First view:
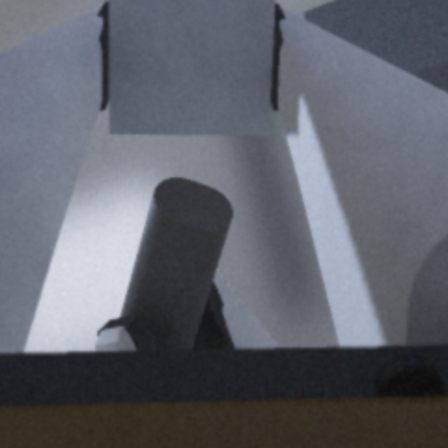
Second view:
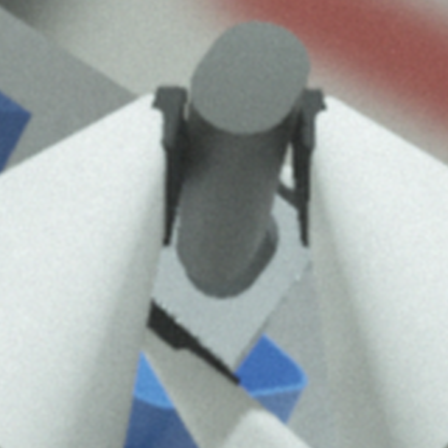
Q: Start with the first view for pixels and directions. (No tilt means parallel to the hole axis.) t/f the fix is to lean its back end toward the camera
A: true
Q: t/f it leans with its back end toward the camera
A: false
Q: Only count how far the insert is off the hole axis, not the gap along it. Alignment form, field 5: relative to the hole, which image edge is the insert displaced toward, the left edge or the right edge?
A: Right edge
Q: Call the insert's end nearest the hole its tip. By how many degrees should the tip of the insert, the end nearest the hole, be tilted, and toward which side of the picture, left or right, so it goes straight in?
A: 12.8° to the left
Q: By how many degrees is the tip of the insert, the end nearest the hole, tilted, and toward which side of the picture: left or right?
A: 12.8° to the right
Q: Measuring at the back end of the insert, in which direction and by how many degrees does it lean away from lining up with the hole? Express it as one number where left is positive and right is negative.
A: +12.8°
